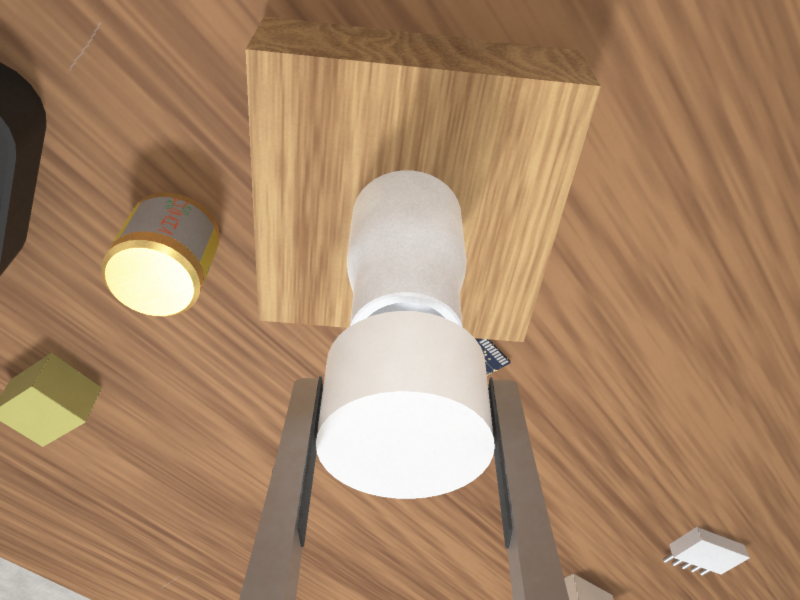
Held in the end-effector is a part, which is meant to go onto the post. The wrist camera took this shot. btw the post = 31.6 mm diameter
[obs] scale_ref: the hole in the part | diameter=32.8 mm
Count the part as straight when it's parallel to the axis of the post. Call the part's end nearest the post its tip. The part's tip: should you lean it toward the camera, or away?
away
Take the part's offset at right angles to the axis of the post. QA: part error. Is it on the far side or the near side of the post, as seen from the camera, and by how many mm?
Near side, 13.6 mm
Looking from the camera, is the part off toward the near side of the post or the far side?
Near side
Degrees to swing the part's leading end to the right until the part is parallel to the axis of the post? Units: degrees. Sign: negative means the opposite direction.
0
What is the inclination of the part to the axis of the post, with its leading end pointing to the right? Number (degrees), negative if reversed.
0
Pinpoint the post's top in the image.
(406, 338)
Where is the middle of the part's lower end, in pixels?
(405, 368)
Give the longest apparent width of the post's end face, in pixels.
109 px
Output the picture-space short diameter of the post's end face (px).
80 px
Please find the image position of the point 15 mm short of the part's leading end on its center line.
(405, 419)
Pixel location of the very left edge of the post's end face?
(351, 338)
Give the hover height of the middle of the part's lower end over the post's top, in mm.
25.0 mm
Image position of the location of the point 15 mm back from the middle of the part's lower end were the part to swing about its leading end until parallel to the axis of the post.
(405, 417)
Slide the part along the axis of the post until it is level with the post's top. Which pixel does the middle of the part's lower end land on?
(406, 300)
